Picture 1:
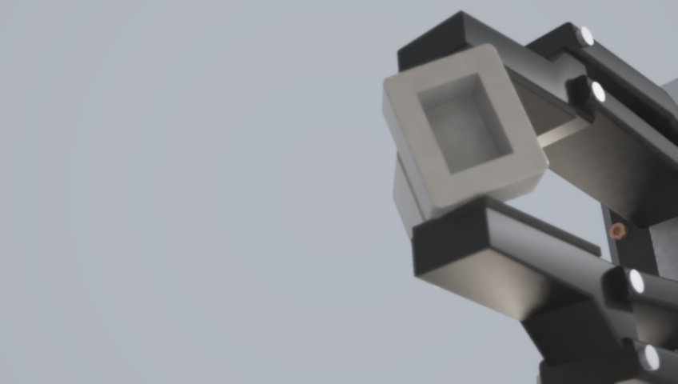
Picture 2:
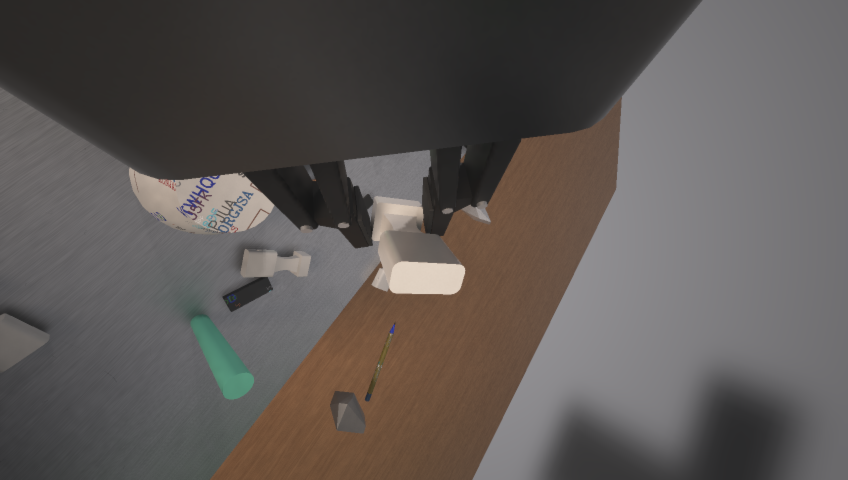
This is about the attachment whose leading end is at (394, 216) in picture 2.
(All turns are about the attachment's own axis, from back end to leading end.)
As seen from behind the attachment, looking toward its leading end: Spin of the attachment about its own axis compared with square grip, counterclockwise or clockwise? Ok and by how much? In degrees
18° clockwise
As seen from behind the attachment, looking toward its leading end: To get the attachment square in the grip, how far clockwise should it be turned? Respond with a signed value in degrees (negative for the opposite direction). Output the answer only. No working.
-18
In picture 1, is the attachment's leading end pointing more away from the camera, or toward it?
toward
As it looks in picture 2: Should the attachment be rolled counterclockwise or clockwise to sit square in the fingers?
counterclockwise
